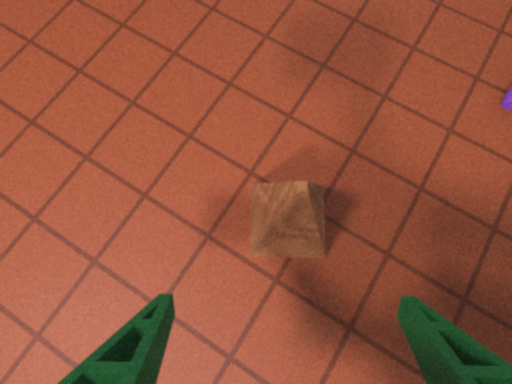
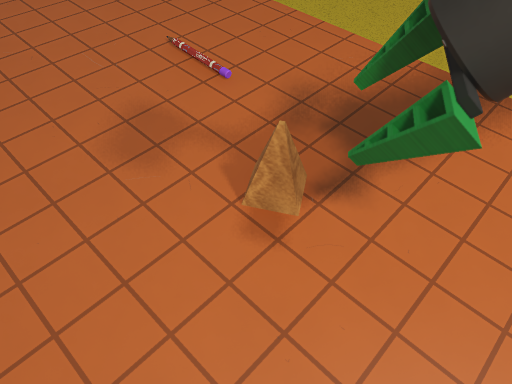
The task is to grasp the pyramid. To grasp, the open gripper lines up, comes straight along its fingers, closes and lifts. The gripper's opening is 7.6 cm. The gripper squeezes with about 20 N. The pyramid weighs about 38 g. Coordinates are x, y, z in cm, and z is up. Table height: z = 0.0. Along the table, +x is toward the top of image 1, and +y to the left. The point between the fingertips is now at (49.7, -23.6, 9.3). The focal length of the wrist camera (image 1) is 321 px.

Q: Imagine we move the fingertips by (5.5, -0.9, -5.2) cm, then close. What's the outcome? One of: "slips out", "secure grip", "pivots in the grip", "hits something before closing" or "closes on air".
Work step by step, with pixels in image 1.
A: Open fingertips: (221, 192) and (362, 193)
Their height above the table: 4.2 cm
Way in: clear.
The fingers overlap it by 2.3 cm from their tips.
Width at the pads: 2.4 cm
Once gripped, the pads press on it about 15° from head-on.
Weight: about 38 g
Center of mass: (290, 213)
The pads can hold that.
Answer: secure grip

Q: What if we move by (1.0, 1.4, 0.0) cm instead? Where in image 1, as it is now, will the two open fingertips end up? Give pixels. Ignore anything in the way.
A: (136, 274) and (355, 276)

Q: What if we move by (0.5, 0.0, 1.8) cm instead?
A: (159, 289) and (423, 292)

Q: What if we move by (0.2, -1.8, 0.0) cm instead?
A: (227, 297) and (451, 299)

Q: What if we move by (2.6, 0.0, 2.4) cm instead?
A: (160, 212) and (422, 215)

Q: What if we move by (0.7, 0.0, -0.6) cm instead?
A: (179, 283) and (390, 285)

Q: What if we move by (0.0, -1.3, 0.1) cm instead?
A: (210, 304) and (436, 306)

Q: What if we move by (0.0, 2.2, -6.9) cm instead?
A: (164, 298) and (304, 300)

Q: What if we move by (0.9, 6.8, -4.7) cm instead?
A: (60, 280) and (216, 282)
